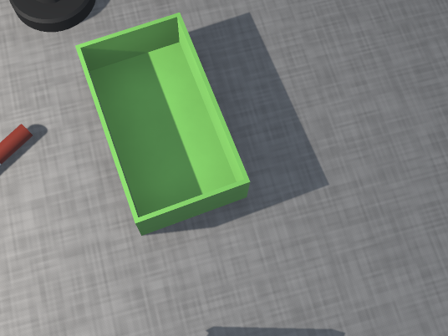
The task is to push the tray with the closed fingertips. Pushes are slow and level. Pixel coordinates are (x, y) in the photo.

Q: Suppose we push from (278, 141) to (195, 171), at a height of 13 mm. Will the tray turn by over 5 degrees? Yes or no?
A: Yes
